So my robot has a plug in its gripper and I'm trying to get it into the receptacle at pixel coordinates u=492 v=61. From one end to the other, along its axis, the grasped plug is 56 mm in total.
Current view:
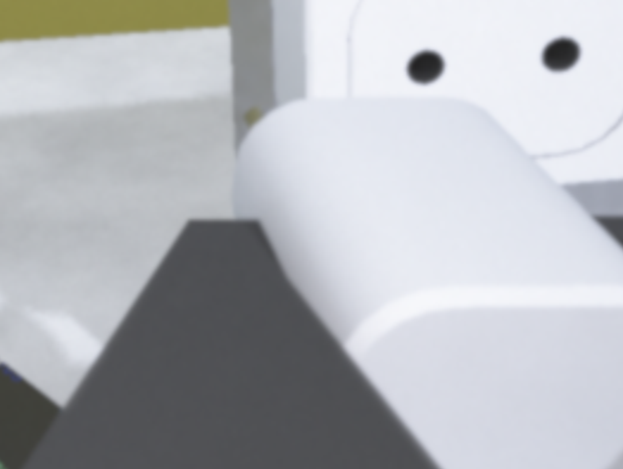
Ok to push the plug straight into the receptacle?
No. Tilt the plug's tail end 2° to the left and 3° toward the top of the picture, pivoting on its tip. Turn it 6° anticlockwise, as seen from its tail end. Move the plug 26.2 mm to the right and 5.0 mm toward the top of the picture. Then guide it straight in.
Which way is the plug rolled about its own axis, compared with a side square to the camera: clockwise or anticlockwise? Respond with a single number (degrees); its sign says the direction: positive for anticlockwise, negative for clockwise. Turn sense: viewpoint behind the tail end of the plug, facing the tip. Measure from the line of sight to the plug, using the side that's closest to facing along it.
-36
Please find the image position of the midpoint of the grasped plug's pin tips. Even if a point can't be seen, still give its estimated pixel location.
(325, 117)
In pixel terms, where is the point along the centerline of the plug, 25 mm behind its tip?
(393, 216)
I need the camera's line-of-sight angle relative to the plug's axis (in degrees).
33
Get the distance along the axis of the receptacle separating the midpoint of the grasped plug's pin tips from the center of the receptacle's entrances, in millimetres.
10.0
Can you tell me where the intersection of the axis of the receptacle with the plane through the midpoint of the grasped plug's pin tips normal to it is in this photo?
(524, 88)
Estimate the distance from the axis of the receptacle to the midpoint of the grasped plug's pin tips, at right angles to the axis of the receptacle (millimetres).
26.6
